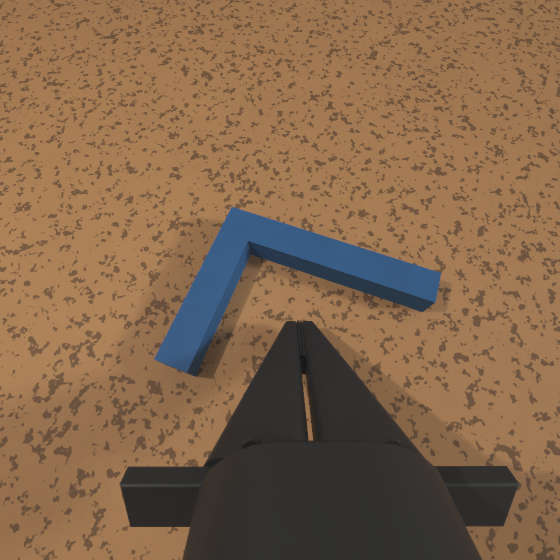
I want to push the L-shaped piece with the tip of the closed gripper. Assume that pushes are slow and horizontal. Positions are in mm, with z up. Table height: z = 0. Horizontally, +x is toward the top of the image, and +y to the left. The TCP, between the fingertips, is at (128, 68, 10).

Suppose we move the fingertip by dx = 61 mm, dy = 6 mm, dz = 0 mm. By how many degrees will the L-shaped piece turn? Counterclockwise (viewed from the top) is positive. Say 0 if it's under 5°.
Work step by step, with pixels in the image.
The push goes from (299, 329) to (286, 230).
In the image, it goes mostly up.
The center of mass is at (281, 274).
The push's line passes right of the center of mass.
Pushing up, right of the center of mass, turns it counterclockwise.
Answer: 14

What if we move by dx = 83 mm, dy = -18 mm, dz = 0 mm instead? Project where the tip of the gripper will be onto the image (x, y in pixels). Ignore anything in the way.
(325, 200)

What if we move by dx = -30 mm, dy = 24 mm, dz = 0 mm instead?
(252, 388)

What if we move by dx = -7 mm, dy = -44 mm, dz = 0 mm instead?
(383, 341)

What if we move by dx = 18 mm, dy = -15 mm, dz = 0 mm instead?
(324, 297)

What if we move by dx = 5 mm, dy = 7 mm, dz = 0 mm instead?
(285, 319)
